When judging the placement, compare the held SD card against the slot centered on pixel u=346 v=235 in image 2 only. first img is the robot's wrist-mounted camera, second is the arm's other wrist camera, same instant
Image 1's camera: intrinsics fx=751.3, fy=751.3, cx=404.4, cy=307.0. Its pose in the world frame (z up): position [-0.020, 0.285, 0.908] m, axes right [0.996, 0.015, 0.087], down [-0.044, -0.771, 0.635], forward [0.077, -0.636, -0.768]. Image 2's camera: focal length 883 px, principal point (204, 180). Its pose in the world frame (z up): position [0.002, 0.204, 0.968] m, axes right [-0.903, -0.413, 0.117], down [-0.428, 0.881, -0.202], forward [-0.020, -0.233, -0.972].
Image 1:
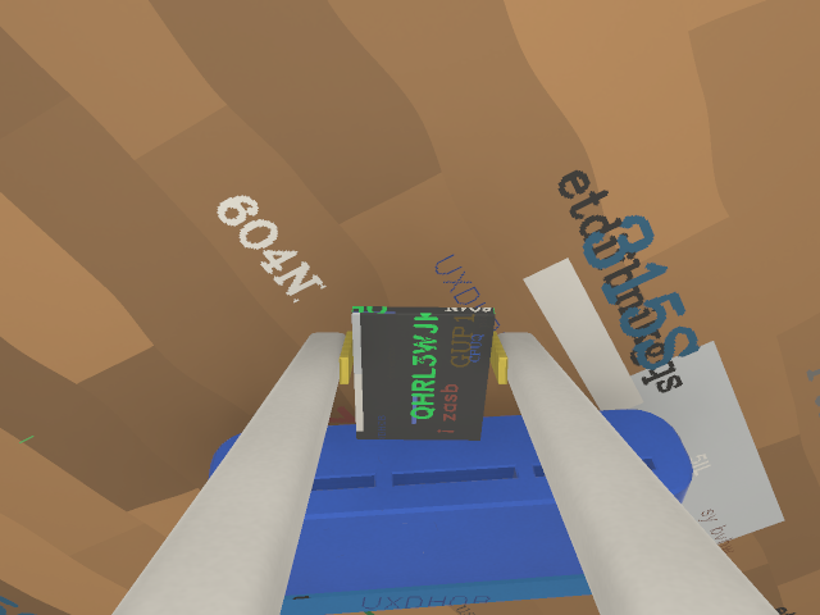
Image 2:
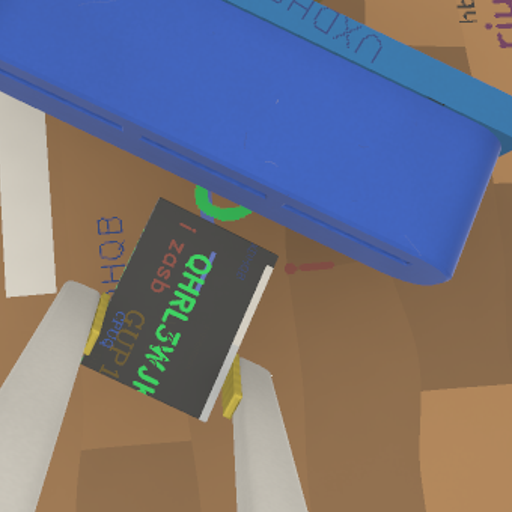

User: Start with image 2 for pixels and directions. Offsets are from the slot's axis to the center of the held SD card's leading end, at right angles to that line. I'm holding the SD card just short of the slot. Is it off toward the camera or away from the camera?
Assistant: It's off away from the camera.
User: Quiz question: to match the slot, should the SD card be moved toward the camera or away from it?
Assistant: Toward it
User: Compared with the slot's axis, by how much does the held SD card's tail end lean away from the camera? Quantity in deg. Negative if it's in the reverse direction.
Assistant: 0
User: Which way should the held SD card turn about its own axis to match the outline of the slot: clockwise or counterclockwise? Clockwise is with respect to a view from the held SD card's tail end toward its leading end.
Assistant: Counterclockwise
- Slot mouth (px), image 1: (311, 483)
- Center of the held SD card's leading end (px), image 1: (418, 436)
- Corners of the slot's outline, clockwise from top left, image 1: (248, 482), (374, 474), (374, 485), (247, 493)
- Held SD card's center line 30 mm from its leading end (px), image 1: (423, 319)
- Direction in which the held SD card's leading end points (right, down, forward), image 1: [-0.02, 0.77, 0.64]
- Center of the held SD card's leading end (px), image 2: (218, 226)
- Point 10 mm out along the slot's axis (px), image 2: (325, 286)
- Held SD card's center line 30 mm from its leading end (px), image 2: (147, 382)
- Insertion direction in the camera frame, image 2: [0.41, -0.88, 0.23]
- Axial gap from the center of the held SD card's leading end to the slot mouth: 8 mm
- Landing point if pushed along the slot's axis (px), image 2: (236, 188)
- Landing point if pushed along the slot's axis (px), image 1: (417, 462)
